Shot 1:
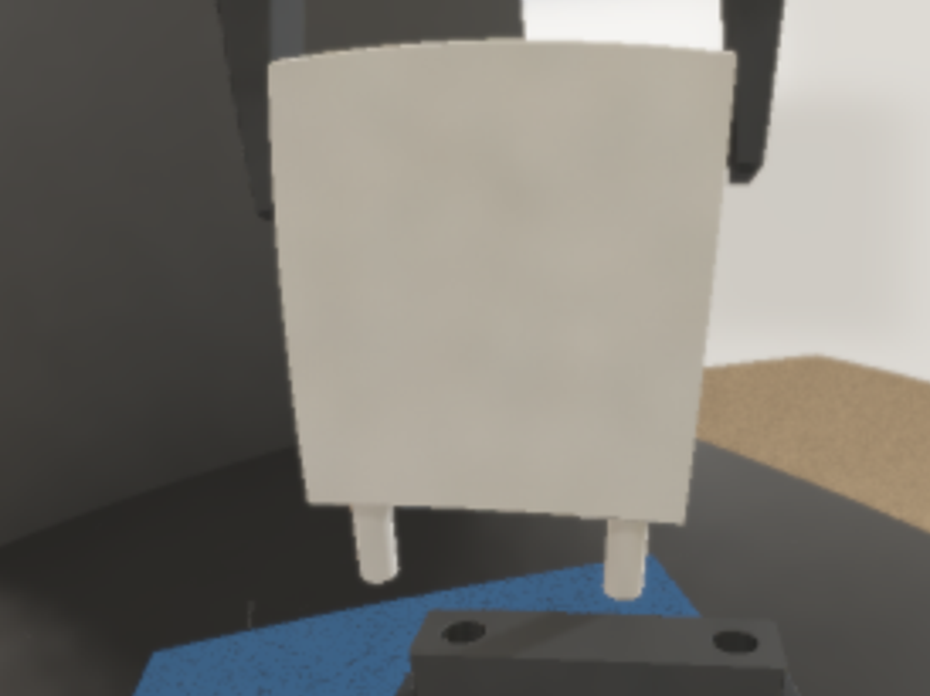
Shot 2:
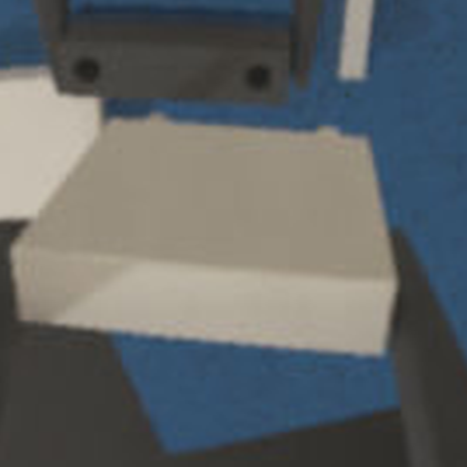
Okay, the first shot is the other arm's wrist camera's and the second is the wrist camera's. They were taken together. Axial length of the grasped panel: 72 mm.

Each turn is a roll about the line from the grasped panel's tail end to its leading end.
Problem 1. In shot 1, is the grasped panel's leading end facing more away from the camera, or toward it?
Away
